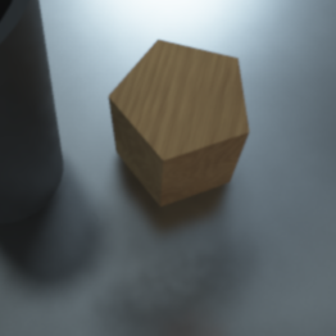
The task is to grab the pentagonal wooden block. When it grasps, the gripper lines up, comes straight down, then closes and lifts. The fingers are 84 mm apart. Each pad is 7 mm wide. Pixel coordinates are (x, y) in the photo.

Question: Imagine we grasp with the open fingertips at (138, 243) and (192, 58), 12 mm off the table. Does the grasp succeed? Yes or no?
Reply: Yes
